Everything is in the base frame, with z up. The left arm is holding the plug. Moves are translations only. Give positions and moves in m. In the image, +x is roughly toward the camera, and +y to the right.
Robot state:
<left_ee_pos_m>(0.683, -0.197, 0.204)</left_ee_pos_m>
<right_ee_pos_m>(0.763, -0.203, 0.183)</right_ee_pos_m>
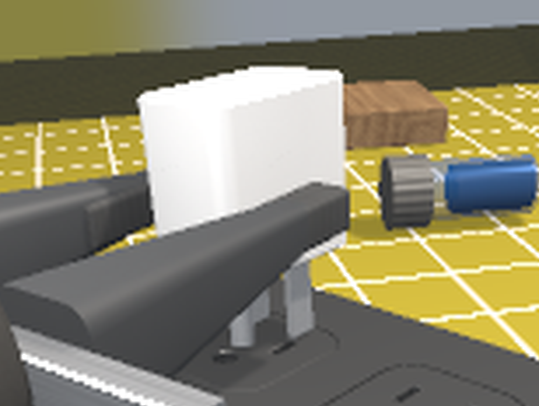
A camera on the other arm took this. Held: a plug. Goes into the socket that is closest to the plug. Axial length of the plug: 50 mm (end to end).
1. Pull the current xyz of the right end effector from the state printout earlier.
(0.763, -0.203, 0.183)

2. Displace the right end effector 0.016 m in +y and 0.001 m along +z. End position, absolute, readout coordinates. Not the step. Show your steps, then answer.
Now at (0.763, -0.203, 0.183)
Move by (0.000, 0.016, 0.001)
x: 0.763 + 0.000 = 0.763
y: -0.203 + 0.016 = -0.187
z: 0.183 + 0.001 = 0.184
So: (0.763, -0.187, 0.184)
